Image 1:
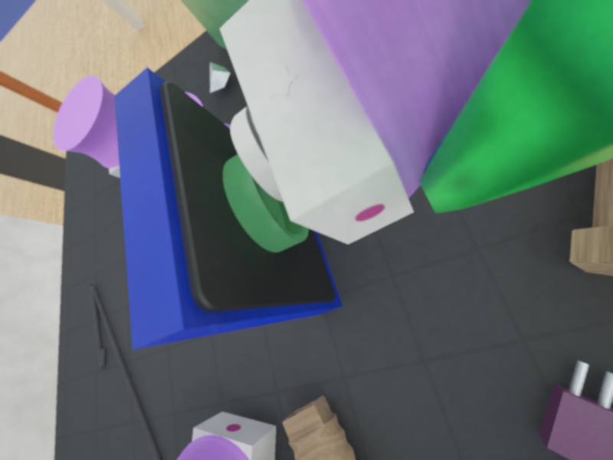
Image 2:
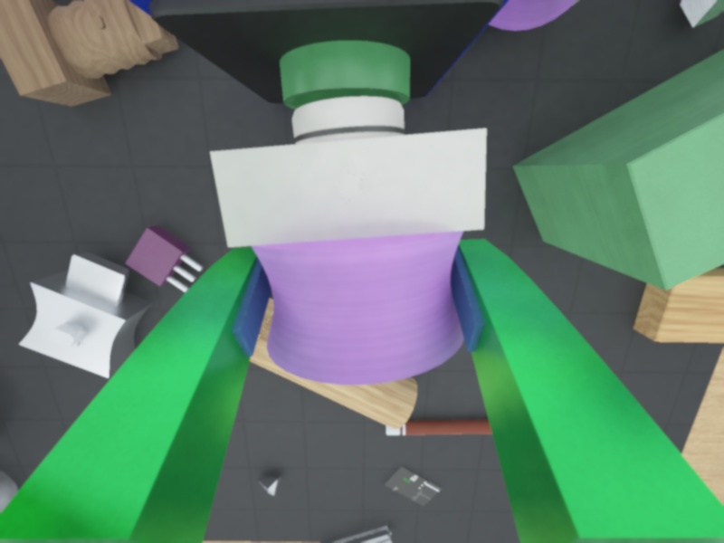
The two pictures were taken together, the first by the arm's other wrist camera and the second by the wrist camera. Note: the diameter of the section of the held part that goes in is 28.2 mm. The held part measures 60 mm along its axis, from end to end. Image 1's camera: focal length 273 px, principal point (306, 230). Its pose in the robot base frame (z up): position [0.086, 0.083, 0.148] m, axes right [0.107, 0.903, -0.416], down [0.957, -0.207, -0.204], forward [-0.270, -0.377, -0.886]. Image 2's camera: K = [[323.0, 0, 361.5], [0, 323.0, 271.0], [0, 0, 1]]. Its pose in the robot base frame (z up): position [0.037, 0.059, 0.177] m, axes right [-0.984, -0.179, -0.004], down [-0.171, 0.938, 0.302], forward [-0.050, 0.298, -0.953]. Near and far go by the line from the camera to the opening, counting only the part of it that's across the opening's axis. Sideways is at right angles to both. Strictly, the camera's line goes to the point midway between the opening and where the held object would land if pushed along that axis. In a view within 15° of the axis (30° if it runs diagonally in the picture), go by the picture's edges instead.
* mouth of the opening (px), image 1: (281, 192)
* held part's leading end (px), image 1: (263, 161)
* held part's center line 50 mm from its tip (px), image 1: (430, 47)
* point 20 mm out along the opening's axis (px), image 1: (331, 166)
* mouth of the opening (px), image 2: (346, 102)
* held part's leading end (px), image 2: (347, 110)
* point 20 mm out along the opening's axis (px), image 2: (349, 171)
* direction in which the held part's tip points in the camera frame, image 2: [-0.08, -0.96, -0.27]
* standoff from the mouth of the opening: 5.2 mm
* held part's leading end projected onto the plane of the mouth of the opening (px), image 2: (346, 87)
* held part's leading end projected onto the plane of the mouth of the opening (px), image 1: (249, 169)
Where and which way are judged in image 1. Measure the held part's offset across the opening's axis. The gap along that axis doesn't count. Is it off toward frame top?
Yes
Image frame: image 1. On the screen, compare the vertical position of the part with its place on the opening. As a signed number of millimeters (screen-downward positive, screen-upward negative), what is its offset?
-11.4 mm
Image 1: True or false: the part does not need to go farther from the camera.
False
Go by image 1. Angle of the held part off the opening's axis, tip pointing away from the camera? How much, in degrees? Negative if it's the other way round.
0.3
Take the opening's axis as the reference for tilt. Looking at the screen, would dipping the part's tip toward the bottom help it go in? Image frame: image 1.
No
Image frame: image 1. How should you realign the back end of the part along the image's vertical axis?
Tilt it down
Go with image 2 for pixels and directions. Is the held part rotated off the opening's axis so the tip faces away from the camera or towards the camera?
away
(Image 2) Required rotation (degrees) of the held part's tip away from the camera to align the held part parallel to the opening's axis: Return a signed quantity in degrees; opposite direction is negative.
-2.2
